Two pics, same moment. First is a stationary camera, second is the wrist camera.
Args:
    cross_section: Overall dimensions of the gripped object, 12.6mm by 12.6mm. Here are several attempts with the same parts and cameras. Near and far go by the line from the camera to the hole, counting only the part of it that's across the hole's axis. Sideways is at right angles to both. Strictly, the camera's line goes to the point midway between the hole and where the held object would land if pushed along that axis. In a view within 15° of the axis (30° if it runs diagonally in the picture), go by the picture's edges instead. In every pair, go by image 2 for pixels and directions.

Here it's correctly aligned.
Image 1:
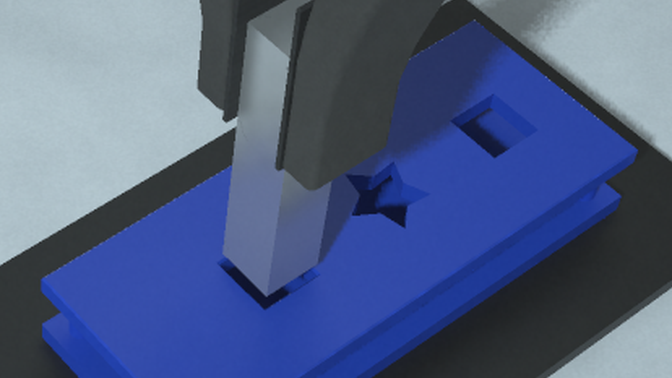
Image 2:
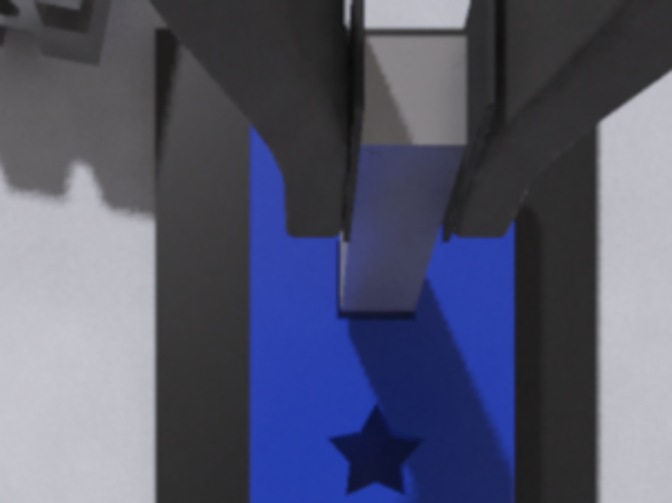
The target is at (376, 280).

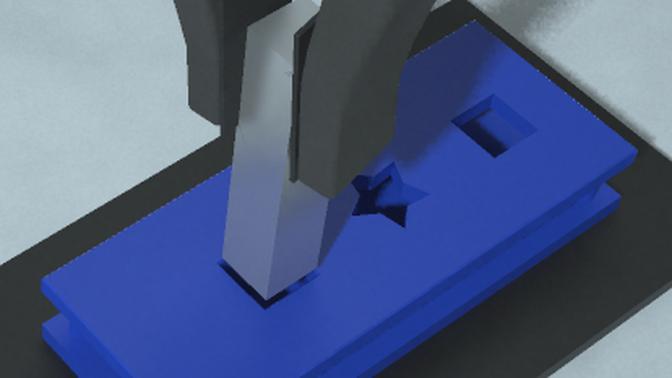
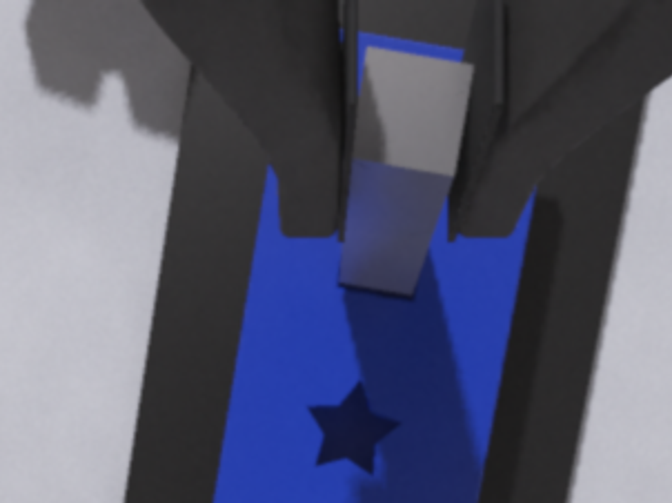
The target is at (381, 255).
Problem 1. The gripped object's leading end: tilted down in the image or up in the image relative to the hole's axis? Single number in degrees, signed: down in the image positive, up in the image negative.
0
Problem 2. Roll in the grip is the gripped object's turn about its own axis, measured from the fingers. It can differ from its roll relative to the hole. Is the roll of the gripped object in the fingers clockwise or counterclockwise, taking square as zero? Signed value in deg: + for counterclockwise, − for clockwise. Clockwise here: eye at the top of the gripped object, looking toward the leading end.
-10
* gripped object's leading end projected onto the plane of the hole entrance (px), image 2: (381, 254)

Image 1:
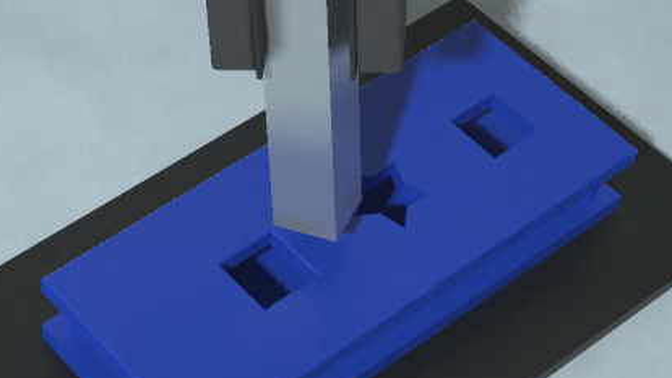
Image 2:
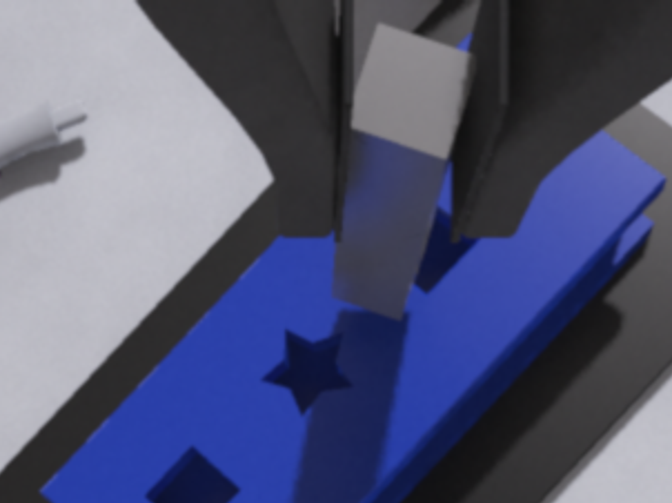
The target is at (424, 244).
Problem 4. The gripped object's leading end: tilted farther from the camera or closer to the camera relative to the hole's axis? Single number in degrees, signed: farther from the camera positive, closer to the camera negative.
9
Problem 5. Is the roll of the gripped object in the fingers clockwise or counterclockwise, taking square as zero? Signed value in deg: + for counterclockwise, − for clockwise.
-19
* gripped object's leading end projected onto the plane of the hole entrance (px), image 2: (381, 294)

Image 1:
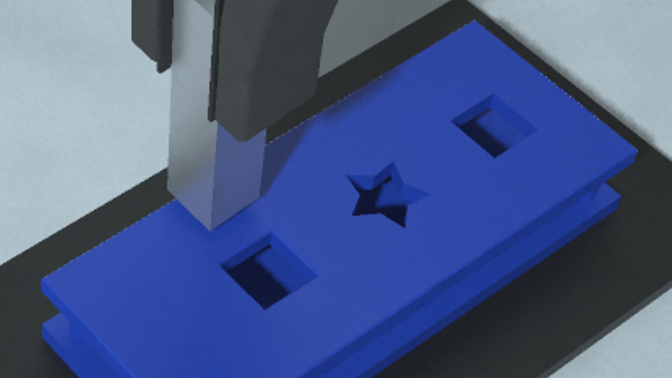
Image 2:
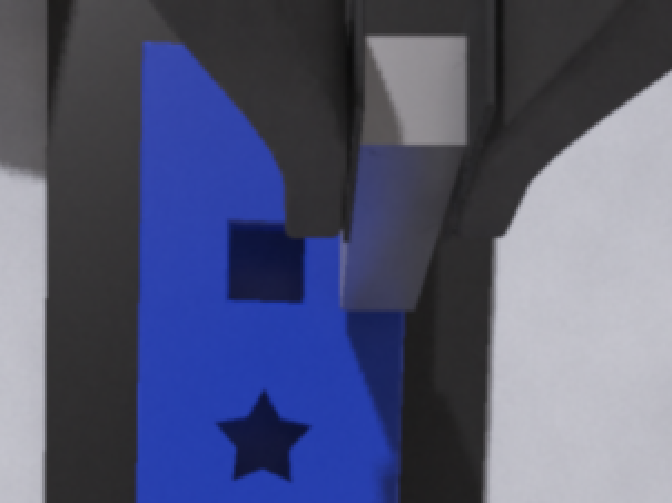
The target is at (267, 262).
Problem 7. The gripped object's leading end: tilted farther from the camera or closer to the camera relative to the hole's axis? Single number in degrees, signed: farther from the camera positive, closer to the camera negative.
-4
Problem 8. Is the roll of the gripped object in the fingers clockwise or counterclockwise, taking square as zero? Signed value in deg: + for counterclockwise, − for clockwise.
0
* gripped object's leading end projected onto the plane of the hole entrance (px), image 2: (375, 278)

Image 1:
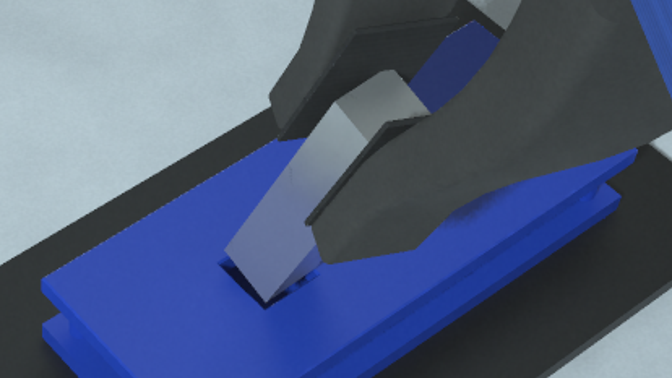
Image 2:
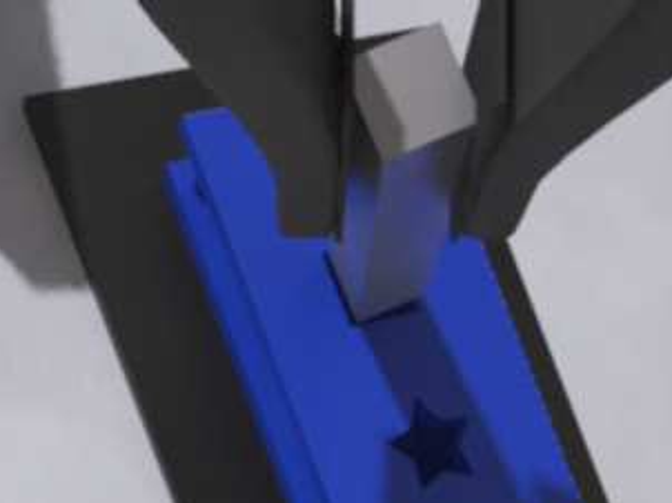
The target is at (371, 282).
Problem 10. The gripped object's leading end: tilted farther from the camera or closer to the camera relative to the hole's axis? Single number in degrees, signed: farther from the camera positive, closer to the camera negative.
17
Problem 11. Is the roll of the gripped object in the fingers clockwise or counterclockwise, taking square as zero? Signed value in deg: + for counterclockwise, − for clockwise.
23
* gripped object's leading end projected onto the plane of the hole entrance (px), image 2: (370, 281)
